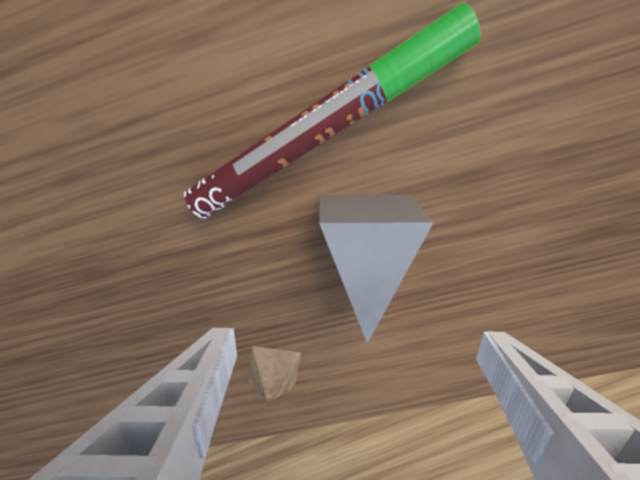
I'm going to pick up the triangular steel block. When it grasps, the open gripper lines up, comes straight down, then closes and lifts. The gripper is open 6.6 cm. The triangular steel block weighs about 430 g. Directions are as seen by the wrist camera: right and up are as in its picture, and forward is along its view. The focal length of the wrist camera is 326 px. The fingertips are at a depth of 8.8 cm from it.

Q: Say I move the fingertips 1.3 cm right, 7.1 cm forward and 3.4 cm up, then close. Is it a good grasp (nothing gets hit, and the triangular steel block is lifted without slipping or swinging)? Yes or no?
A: Yes

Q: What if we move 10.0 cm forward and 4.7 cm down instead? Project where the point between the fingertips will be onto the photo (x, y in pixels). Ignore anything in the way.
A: (337, 370)

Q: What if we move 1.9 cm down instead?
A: (357, 414)

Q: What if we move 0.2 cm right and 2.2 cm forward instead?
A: (354, 323)

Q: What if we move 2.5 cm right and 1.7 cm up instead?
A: (450, 281)

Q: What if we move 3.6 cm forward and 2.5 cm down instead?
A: (346, 377)

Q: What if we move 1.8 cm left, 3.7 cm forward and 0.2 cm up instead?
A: (298, 306)

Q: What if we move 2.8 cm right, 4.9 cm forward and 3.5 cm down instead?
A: (410, 389)

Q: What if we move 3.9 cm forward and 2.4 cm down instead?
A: (345, 373)
